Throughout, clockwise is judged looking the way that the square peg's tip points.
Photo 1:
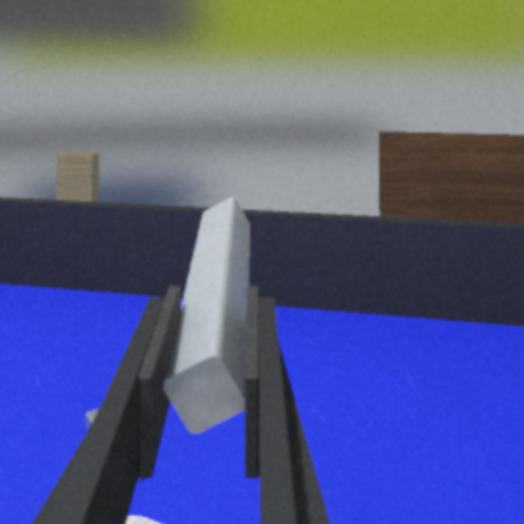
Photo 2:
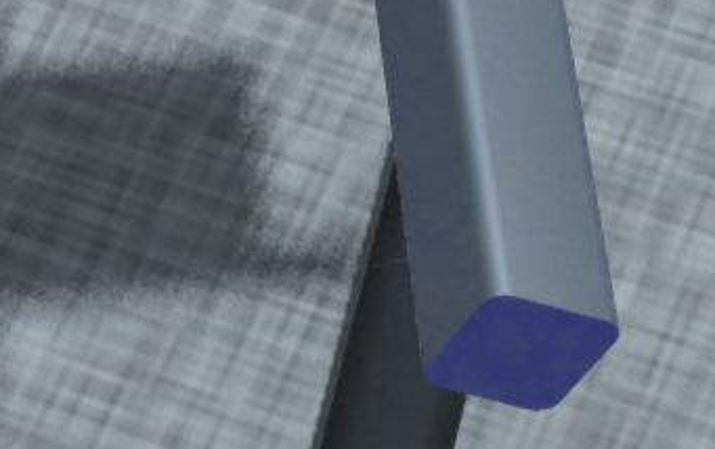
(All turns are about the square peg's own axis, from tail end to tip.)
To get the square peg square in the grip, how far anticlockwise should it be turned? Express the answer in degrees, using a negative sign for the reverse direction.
-29
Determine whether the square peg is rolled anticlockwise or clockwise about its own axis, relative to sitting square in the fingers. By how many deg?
Anticlockwise, 29°
